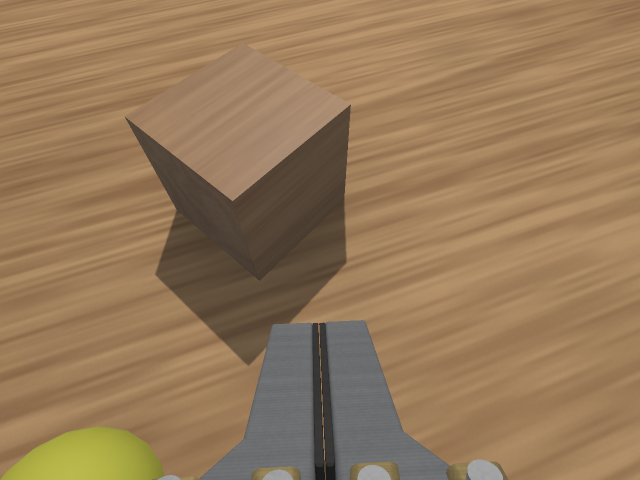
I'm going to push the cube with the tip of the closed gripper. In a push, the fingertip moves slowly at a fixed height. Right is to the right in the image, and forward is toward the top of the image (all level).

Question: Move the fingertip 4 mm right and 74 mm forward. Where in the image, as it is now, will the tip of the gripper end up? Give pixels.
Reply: (330, 140)

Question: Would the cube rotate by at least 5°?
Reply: Yes.
